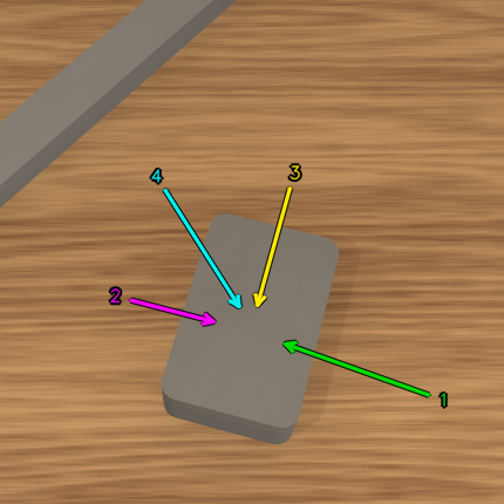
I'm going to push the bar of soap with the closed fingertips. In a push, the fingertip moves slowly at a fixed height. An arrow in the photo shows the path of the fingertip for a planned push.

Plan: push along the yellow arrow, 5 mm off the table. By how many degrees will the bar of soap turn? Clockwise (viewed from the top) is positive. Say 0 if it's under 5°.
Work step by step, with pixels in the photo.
The push goes from (289, 188) to (257, 304).
In the photo, it goes mostly down.
The center of mass is at (250, 327). Projected to the push's height, it's at (249, 333).
The push's line passes through the center of mass.
Pushing down, through the center of mass, slides it with almost no turn.
Answer: 0
